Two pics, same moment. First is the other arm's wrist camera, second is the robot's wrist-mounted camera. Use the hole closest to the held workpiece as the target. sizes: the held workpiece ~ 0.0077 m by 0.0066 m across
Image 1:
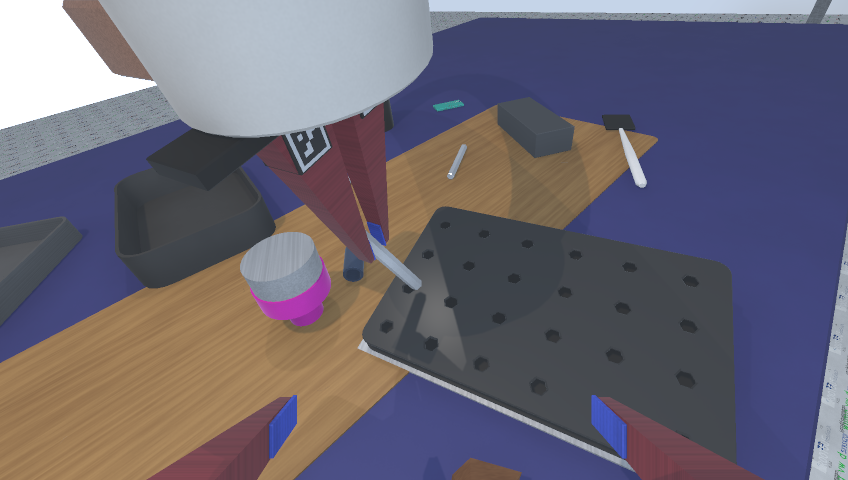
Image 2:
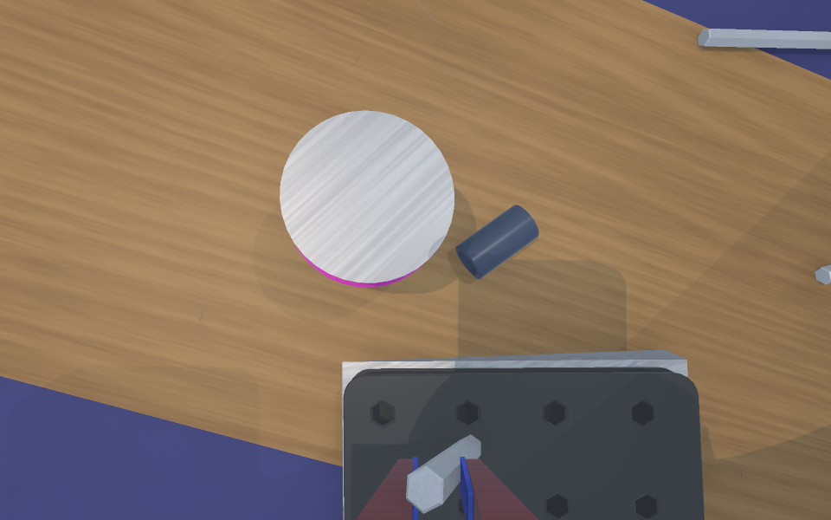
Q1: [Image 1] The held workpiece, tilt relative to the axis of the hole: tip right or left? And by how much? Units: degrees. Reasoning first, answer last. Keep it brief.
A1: Tip at (417, 285)
30 mm back along its center line: (390, 262)
If it were straight, that would be at (405, 255)
The difference has a component of 16.3 px left
At about 1.78 px/mm, that's 16.3 / 1.78 = 9.2 mm
Its back end leans asin(9.2 / 30) = 18° that way, so its tip points right
Answer: right, 18 degrees
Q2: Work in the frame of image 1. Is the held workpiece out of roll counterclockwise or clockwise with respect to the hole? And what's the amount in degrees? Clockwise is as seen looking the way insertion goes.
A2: clockwise, 3 degrees
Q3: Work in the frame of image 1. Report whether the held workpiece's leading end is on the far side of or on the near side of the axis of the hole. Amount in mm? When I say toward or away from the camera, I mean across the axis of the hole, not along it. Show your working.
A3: Image 1: tip at (417, 285), hole at (408, 287)
Image 2: tip at (470, 447), hole at (468, 414)
Let g be the gap along the axis, d the offset away from image 1's camera, and s the offset to the right in image 1
s ≈ 5.6 mm
In image 1 it looks -0.5 mm out along the axis: 0.58 g + 0.81 d - 0.02 s = -0.5
In image 2 it looks 9.6 mm out along the axis: 0.29 g - 0.51 d + 0.81 s = 9.6
Solving: g = 7.4 mm, d = -5.7 mm
Answer: near side, 5.7 mm
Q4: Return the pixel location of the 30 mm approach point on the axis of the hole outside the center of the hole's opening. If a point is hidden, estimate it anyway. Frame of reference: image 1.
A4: (397, 260)
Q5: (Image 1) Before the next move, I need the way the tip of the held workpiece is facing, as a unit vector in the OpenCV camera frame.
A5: [0.48, 0.53, 0.70]
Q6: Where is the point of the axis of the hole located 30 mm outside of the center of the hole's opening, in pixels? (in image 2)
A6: (476, 448)
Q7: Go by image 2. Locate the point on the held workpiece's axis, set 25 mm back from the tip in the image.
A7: (459, 457)
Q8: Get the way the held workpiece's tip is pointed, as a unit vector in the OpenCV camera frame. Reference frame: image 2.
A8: [0.24, 0.29, 0.93]
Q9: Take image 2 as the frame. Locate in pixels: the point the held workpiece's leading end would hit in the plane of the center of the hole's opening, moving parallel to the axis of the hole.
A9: (468, 438)
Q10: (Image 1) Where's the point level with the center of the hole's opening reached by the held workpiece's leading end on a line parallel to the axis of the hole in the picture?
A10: (419, 291)
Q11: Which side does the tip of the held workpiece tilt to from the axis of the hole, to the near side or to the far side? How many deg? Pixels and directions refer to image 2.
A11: far side, 16 degrees
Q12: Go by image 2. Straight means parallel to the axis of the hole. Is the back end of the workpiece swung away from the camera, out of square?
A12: No
